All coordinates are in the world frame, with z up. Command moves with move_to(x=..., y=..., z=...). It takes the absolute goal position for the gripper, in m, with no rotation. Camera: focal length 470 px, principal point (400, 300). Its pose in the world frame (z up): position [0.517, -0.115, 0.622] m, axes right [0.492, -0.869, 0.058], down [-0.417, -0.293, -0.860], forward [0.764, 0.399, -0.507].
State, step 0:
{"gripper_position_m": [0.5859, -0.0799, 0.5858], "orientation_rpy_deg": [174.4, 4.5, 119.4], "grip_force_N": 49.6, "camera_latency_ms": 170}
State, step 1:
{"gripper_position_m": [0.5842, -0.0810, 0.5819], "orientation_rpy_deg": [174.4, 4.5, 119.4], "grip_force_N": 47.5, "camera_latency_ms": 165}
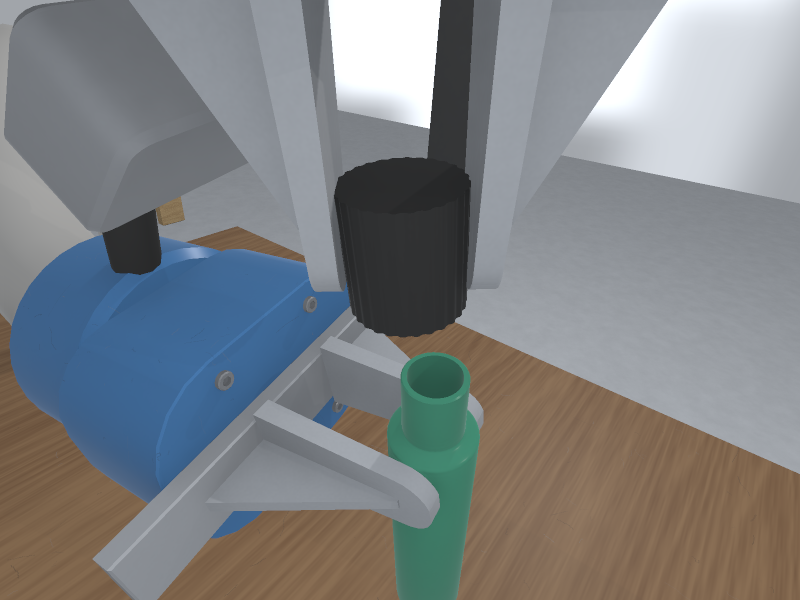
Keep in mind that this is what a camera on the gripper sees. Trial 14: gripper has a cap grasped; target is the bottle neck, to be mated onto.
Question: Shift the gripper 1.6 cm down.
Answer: move_to(x=0.5842, y=-0.0810, z=0.5659)
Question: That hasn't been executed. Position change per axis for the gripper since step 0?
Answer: [-0.0017, -0.0011, -0.0039]
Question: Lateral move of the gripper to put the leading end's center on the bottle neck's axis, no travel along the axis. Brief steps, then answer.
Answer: Now at [0.5842, -0.0810, 0.5819]
Move by [0.0027, -0.0049, 0.0004]
x: 0.5842 + 0.0027 = 0.5869
y: -0.0810 - 0.0049 = -0.0859
z: 0.5819 + 0.0004 = 0.5823
Answer: move_to(x=0.5869, y=-0.0859, z=0.5823)
